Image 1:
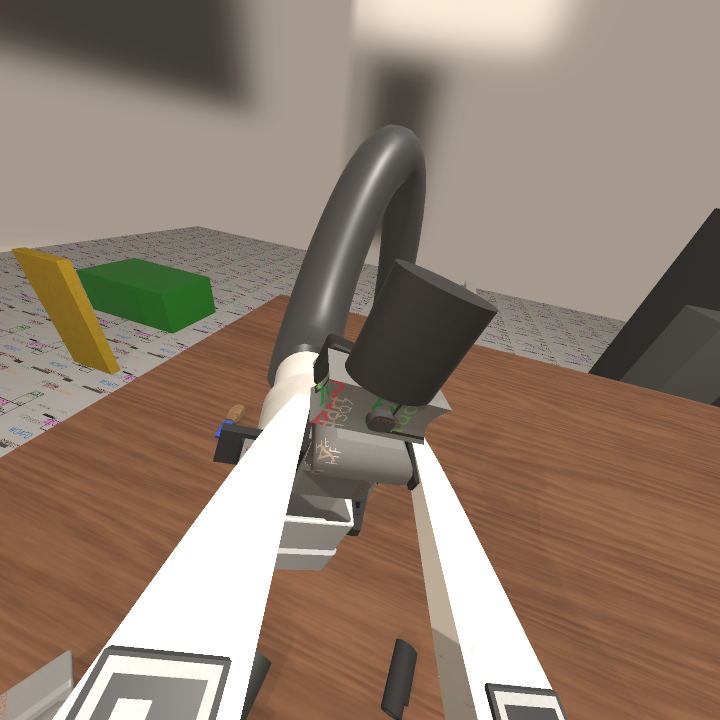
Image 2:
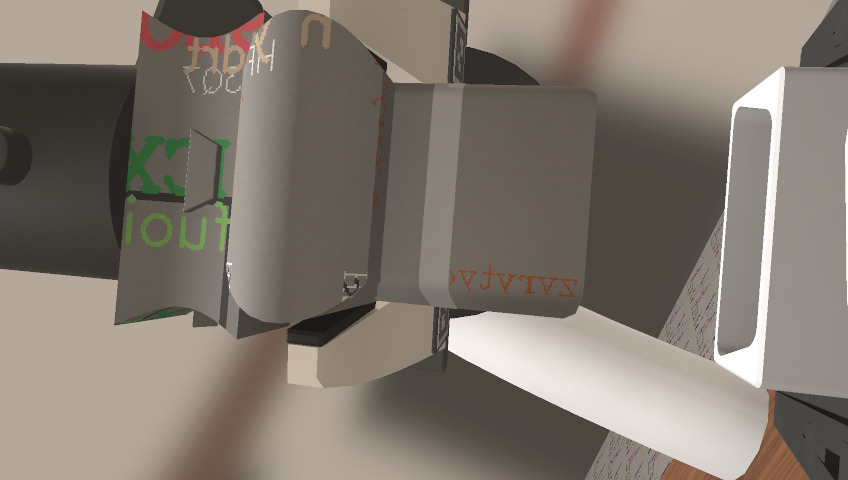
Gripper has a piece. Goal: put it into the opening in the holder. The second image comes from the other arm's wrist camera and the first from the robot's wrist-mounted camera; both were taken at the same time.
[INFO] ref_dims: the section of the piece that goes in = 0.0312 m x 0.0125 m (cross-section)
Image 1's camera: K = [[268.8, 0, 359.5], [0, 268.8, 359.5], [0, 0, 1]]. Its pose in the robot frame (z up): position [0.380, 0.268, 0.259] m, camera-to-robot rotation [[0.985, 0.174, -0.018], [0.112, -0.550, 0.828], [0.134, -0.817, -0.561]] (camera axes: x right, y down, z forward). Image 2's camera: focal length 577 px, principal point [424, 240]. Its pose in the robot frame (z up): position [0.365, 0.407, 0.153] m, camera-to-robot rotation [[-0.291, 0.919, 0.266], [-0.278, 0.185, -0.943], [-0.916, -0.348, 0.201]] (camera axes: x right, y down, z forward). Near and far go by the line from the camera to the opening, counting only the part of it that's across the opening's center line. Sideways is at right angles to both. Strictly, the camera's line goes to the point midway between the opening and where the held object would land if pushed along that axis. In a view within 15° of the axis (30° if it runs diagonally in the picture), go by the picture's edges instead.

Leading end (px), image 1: [326, 483]
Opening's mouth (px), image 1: [318, 505]
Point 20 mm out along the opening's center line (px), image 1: [333, 480]
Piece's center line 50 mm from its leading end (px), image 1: [378, 399]
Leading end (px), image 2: [586, 199]
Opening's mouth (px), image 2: [743, 229]
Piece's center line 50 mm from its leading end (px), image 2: [223, 179]
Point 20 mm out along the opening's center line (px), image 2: [570, 217]
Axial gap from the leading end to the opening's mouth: 18 mm
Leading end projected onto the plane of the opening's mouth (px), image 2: [743, 209]
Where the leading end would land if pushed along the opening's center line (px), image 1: [313, 505]
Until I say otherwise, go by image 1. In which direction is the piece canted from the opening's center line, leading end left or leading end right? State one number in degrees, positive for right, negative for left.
0
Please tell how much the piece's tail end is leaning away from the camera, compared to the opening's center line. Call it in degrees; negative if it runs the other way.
0
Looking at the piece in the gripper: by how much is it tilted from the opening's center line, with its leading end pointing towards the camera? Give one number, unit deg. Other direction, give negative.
0
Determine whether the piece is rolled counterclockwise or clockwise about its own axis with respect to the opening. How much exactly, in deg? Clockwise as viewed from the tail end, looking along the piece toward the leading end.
Counterclockwise, 1°
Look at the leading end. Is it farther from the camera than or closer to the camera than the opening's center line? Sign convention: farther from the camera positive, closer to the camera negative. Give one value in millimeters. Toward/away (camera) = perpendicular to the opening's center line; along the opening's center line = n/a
-2
